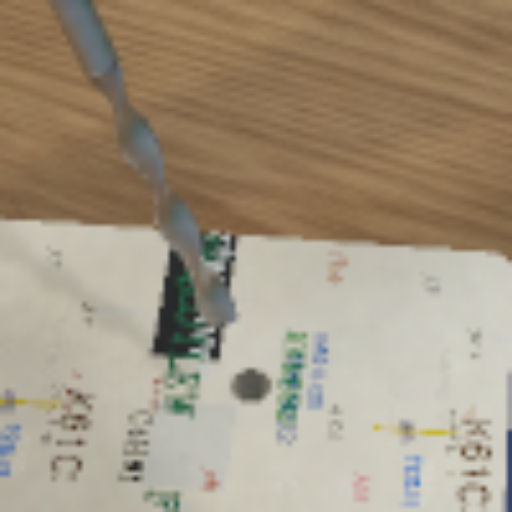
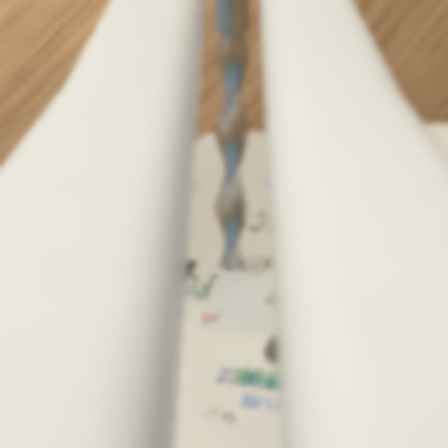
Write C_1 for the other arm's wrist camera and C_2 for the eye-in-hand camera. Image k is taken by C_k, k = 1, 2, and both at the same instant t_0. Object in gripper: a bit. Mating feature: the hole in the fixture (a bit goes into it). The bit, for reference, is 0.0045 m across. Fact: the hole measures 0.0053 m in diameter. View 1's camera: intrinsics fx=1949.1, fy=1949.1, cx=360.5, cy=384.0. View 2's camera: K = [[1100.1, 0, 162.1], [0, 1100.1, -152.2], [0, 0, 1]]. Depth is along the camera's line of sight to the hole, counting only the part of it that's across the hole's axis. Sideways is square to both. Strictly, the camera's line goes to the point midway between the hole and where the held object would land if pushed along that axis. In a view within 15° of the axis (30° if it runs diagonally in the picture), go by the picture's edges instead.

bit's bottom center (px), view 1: (222, 321)
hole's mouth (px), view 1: (251, 385)
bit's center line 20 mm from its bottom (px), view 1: (156, 181)
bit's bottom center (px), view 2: (230, 261)
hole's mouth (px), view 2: (279, 347)
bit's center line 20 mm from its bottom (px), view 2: (231, 132)
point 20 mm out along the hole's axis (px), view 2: (210, 254)
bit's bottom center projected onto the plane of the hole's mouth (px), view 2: (279, 329)
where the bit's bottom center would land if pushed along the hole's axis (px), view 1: (228, 392)
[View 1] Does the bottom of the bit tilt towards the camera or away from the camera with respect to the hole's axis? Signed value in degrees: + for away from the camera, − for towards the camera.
-25
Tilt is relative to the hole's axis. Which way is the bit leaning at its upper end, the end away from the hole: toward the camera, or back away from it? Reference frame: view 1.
Back away from it
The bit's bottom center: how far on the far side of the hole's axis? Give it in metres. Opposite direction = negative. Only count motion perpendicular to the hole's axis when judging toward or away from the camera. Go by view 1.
-0.0008
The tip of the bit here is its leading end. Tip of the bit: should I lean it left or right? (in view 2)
Right.
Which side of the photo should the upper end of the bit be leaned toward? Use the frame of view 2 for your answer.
The left.
